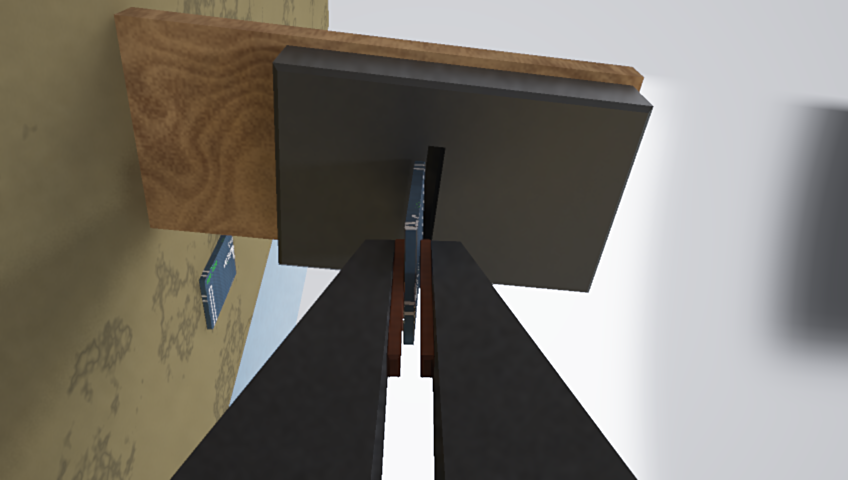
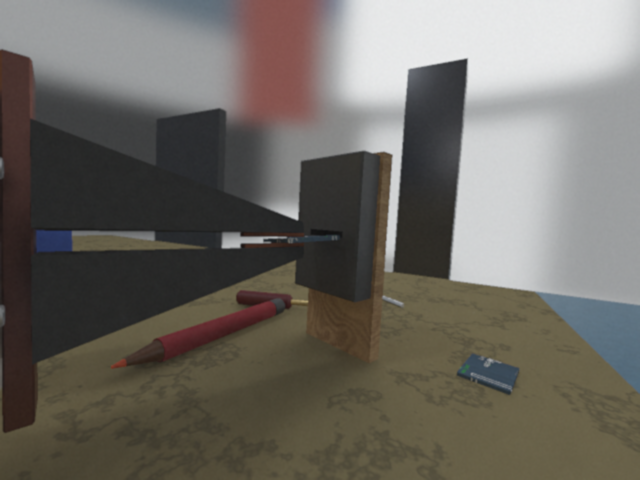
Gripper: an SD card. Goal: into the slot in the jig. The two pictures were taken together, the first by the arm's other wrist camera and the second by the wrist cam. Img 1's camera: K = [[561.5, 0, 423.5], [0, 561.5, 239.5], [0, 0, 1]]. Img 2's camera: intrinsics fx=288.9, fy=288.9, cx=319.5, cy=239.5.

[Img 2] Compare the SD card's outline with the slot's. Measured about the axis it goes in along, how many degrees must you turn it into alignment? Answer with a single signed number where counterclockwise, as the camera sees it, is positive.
-5.0 degrees

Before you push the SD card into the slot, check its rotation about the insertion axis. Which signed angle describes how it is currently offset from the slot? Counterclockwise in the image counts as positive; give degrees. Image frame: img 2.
+5.0°

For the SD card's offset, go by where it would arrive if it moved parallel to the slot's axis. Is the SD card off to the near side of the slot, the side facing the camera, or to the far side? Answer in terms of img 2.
near

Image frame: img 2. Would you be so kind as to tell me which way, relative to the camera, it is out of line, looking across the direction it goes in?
Toward the camera

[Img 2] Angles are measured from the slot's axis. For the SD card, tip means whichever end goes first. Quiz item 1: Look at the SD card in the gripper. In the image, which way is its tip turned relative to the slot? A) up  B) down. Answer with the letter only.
A

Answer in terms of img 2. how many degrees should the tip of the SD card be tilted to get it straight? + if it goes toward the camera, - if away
-4.6°

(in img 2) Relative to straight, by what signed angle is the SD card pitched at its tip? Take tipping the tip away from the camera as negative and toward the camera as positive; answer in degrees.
+4.6°
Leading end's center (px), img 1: (418, 212)
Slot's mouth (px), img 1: (429, 199)
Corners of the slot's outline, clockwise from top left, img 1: (428, 145), (445, 147), (430, 247), (415, 246)
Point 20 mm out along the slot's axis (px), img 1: (430, 248)
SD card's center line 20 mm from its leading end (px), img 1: (413, 256)
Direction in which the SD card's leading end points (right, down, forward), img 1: [0.04, -0.47, 0.88]
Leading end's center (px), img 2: (324, 237)
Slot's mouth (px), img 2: (325, 233)
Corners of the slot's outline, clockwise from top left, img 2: (310, 228), (342, 231), (342, 238), (310, 234)
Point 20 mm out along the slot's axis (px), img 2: (298, 232)
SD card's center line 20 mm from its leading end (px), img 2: (295, 239)
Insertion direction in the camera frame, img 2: [0.72, -0.01, 0.70]
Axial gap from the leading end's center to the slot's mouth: 0.25 cm
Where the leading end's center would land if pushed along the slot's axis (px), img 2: (328, 237)
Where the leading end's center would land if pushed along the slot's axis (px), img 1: (418, 206)

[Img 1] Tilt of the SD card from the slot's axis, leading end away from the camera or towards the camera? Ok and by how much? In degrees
4.8 degrees away

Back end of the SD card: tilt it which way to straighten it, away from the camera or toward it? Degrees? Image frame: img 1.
Away from the camera, 4.8°

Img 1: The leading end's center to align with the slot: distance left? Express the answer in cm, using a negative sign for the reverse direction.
-0.25
